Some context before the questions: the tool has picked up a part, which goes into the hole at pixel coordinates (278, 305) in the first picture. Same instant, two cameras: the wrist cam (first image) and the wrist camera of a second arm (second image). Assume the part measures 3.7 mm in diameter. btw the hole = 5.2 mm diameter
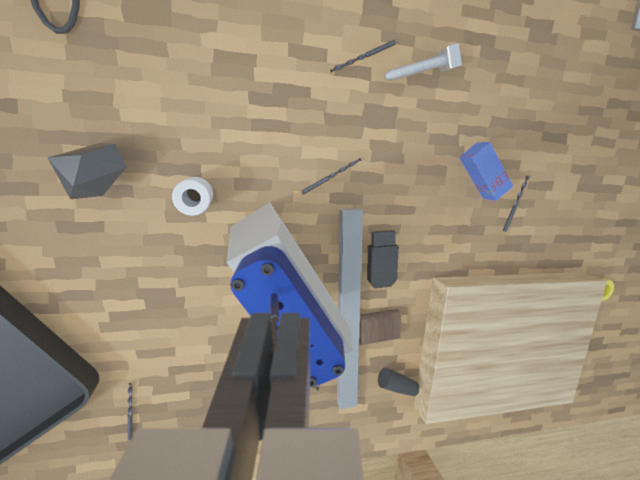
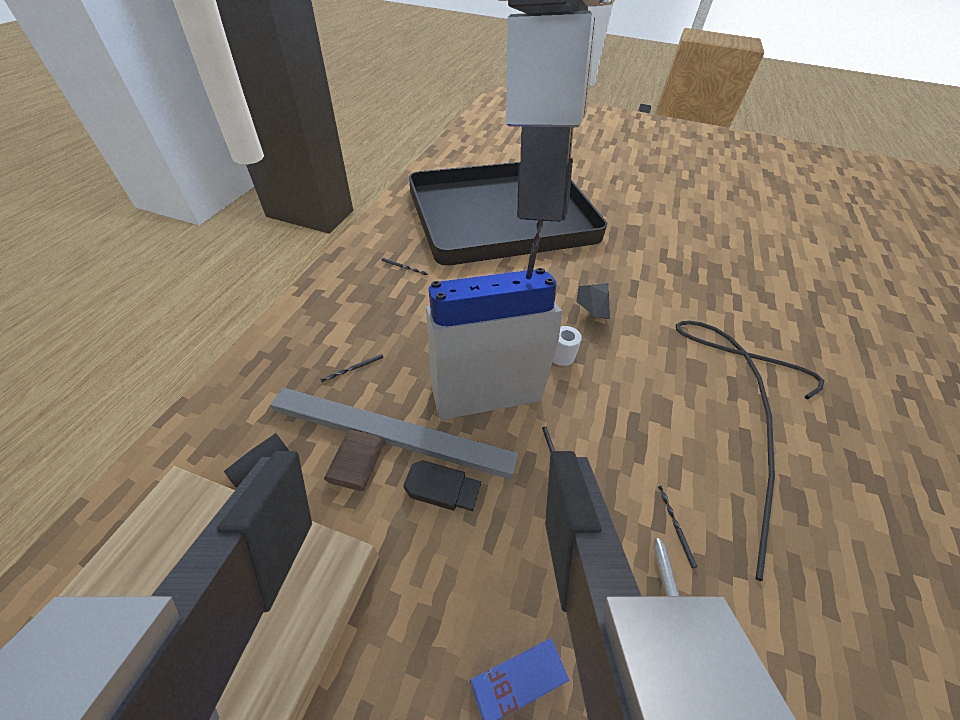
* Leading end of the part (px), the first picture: x=274, y=296
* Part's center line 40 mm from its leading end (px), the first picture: x=274, y=341
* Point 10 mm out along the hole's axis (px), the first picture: x=276, y=318
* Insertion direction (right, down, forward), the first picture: [0.00, -0.38, 0.92]
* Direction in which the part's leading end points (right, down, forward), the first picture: [-0.14, -0.24, 0.96]
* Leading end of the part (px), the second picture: x=528, y=278
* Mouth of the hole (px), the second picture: x=516, y=282
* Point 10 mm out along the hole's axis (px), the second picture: x=516, y=267
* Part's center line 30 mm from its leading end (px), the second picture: x=537, y=233
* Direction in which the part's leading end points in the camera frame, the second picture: [-0.09, 0.69, 0.71]
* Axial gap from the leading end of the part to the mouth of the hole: 3 mm
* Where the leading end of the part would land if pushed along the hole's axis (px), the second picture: x=528, y=282
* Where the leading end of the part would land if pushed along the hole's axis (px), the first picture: x=275, y=292
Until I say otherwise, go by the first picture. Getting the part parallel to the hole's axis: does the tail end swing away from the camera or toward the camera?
Away
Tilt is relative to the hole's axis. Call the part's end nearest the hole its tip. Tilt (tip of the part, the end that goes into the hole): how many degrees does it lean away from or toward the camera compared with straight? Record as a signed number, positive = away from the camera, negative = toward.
10.4°
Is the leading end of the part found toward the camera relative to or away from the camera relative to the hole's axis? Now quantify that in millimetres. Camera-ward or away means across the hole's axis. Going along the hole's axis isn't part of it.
Toward, 7 mm
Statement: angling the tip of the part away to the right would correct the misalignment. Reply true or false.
true
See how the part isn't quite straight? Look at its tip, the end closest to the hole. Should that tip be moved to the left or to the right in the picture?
Right
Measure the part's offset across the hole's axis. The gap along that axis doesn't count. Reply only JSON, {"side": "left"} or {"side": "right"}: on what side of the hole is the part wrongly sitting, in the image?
{"side": "left"}
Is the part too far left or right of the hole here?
left
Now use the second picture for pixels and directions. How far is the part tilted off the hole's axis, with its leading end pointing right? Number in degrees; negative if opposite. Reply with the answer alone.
-7.3
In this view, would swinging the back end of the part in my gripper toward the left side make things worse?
No
